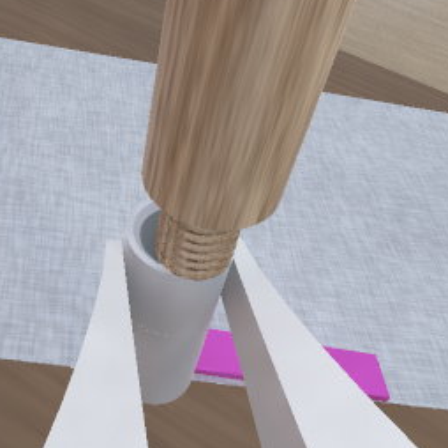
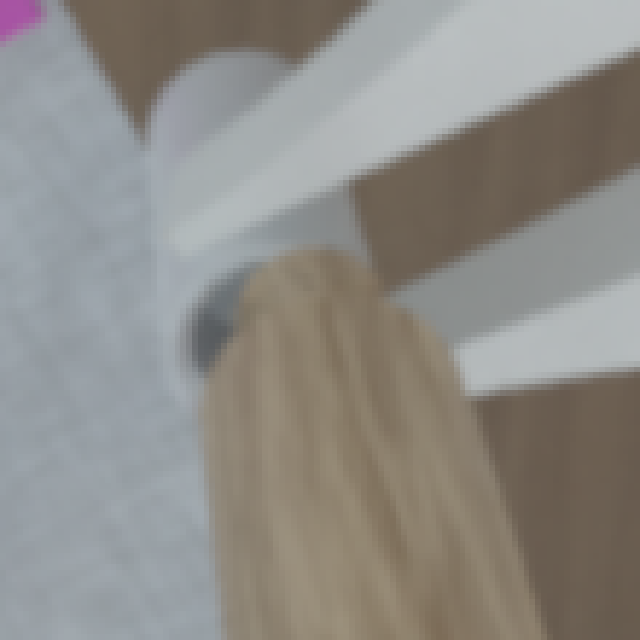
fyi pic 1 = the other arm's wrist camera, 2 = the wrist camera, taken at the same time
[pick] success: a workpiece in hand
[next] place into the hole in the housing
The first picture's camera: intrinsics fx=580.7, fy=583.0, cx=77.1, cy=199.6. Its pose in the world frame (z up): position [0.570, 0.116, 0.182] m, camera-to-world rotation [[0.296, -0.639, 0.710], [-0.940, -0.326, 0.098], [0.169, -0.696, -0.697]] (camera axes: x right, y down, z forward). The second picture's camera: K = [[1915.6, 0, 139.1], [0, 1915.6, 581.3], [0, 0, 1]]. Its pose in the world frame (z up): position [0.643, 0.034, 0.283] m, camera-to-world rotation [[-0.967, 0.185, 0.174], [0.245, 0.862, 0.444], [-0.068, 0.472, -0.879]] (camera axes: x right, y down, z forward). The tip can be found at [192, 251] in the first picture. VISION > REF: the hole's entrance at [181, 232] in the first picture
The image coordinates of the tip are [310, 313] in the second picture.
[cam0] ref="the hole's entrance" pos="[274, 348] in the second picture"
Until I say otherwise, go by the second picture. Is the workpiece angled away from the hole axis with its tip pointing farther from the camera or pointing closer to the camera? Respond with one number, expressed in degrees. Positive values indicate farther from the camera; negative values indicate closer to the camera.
0
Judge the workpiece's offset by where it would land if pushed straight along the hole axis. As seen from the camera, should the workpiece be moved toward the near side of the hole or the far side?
far
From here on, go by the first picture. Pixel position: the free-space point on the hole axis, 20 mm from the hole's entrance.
[197, 161]
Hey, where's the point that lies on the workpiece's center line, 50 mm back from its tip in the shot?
[248, 29]
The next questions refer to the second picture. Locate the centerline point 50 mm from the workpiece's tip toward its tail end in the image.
[370, 595]
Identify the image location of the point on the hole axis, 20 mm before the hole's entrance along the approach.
[291, 447]
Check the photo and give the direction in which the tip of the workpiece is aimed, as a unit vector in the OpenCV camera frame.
[-0.02, -0.57, 0.82]
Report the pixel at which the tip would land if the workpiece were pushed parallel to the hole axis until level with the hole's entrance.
[310, 312]
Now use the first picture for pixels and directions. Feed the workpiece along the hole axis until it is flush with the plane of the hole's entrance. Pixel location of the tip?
[192, 251]
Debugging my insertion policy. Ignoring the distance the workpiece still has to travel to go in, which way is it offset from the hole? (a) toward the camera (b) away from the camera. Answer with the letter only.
a
